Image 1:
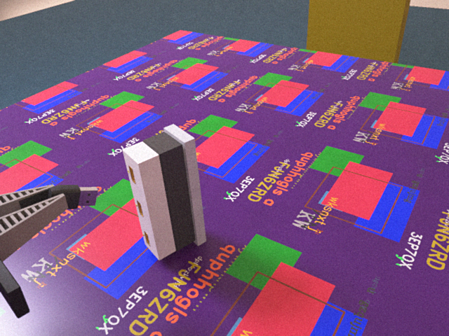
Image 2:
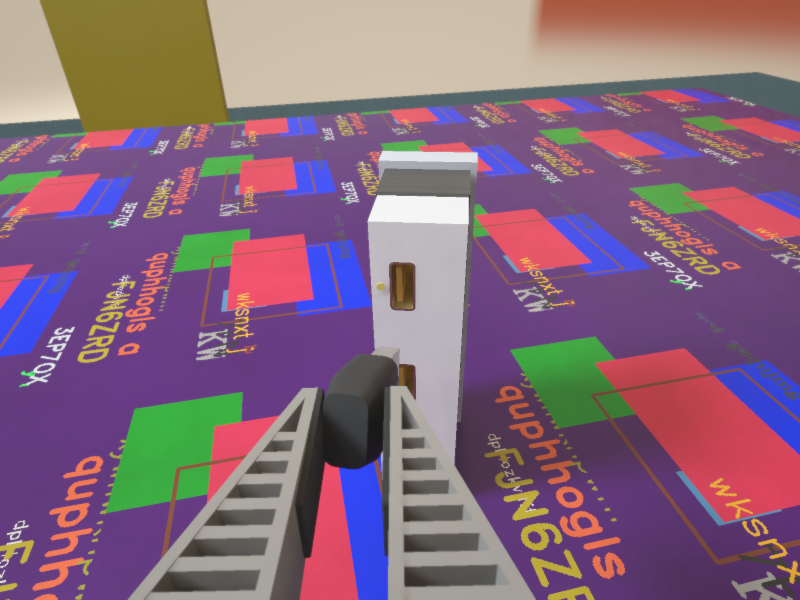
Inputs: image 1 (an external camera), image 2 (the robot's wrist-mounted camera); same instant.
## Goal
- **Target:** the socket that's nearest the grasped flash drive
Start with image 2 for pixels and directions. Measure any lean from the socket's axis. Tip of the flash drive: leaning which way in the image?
Right
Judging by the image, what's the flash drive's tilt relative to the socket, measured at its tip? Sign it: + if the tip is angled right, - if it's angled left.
10°
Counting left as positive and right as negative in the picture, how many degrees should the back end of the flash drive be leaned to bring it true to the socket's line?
-10°
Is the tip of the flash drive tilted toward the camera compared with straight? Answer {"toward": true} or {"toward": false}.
{"toward": false}
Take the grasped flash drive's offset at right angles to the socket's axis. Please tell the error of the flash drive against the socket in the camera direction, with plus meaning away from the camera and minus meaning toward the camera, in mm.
+4 mm
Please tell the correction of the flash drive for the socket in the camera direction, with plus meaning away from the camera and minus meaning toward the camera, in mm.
-4 mm
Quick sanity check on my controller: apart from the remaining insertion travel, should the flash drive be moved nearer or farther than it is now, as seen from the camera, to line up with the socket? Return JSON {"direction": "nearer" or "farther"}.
{"direction": "nearer"}
